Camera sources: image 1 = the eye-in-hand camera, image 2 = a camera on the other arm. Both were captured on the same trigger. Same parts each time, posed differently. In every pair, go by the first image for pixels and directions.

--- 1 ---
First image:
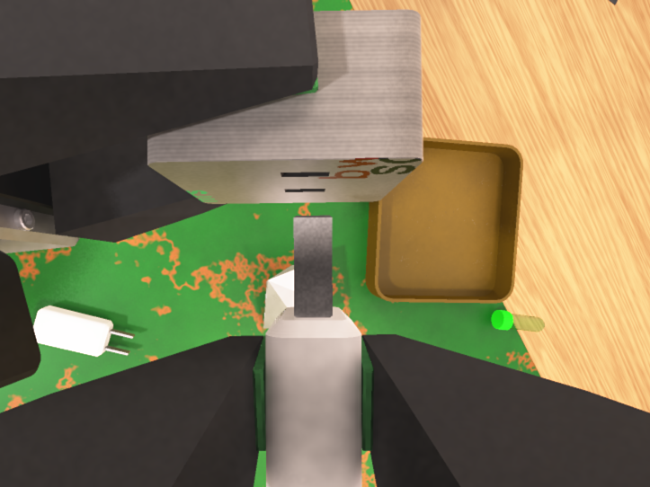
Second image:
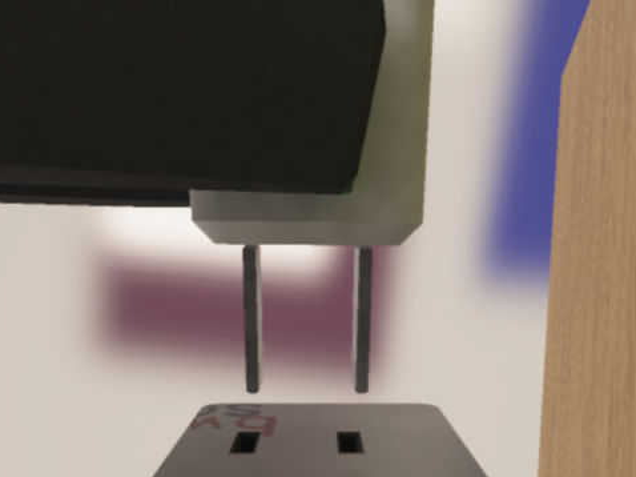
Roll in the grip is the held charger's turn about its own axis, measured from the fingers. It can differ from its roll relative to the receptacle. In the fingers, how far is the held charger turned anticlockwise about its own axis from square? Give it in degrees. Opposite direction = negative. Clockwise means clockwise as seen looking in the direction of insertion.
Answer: 0
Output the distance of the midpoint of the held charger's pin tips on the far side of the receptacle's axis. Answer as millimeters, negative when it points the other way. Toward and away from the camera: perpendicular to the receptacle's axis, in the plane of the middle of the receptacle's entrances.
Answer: +1.2
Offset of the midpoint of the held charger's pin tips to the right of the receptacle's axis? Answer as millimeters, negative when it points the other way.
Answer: +1.3
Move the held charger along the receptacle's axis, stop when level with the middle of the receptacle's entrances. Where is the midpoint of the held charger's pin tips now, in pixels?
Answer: (312, 184)

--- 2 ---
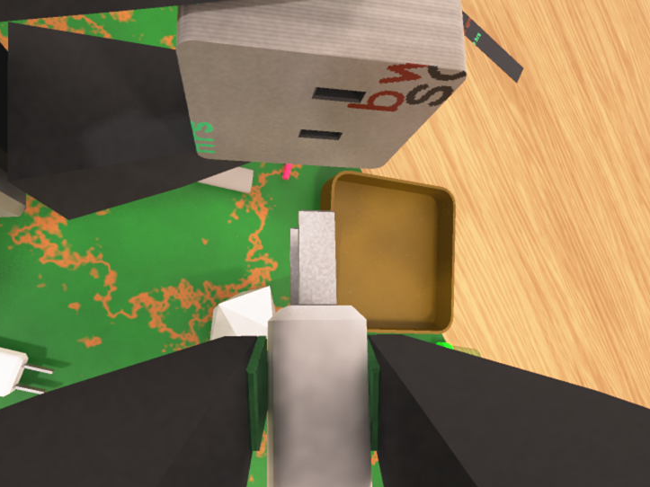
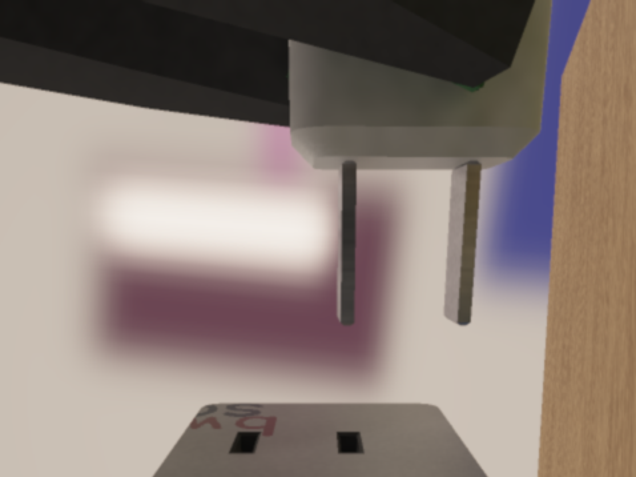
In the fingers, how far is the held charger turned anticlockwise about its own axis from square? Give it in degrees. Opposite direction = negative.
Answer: -10
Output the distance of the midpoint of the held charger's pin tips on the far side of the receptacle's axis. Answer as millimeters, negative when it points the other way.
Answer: +11.4
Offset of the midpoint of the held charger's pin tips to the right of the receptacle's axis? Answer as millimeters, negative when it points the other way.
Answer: -3.7
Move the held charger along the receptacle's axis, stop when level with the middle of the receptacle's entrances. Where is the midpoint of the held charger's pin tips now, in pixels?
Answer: (309, 147)

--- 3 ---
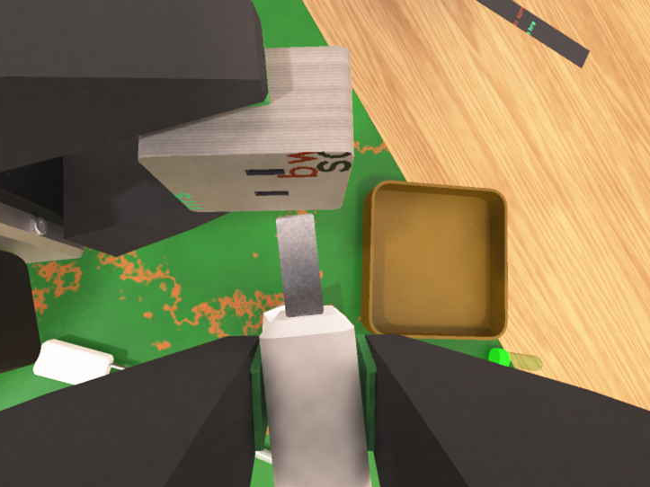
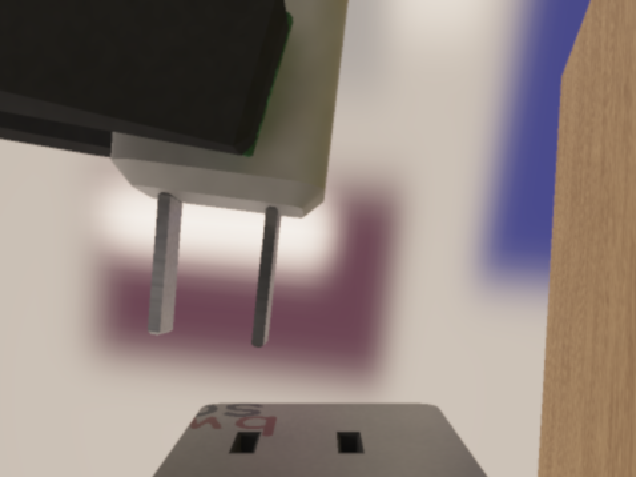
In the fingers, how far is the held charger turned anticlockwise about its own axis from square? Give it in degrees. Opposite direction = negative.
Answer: 0
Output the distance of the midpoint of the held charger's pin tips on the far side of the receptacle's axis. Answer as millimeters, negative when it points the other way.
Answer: -11.8
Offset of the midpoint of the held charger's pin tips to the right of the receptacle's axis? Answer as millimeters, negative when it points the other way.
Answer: +5.4
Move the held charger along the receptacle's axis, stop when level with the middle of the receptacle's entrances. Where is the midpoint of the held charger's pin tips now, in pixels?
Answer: (295, 161)
